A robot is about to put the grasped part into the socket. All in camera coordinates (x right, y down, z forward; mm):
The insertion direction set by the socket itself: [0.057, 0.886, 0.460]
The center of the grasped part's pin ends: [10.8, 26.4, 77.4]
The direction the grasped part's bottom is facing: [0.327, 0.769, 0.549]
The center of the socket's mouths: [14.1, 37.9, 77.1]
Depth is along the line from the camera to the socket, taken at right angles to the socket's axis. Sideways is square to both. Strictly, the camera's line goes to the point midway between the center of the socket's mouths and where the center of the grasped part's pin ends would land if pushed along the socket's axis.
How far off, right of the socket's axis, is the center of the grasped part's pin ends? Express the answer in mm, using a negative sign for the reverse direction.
-3.6
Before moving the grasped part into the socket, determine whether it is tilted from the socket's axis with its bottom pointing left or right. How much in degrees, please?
14° right
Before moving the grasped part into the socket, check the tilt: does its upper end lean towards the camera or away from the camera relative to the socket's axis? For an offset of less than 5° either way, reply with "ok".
towards
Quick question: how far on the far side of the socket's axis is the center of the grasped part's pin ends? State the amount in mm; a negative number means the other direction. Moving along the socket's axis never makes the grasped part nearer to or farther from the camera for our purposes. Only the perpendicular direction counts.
+5.1
